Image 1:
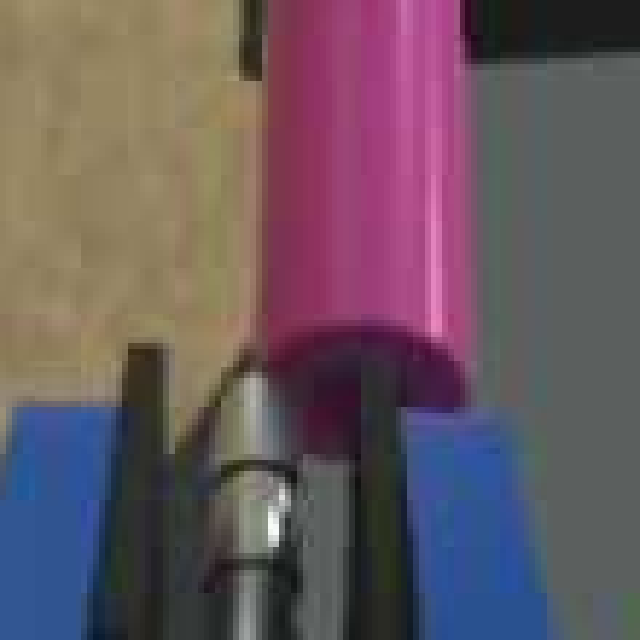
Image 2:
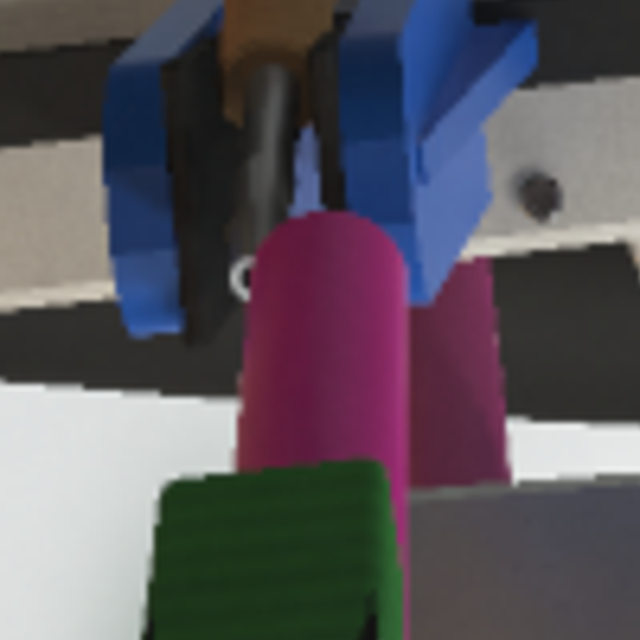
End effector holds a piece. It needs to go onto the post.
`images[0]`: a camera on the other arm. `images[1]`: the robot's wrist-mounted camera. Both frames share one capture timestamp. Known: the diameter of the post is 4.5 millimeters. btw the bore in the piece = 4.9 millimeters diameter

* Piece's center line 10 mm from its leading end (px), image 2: (324, 371)
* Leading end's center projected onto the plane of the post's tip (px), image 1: (360, 400)
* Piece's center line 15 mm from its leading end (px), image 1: (361, 174)
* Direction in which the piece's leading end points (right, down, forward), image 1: [-0.04, 0.74, -0.67]
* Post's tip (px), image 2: (256, 279)
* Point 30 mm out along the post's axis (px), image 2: (230, 604)
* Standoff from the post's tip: 0.2 mm
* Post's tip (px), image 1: (259, 400)
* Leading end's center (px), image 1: (360, 398)
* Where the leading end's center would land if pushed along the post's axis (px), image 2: (328, 273)
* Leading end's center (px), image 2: (328, 275)
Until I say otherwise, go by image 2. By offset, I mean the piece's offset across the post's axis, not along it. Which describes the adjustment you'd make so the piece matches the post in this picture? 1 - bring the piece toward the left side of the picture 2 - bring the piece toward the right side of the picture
1
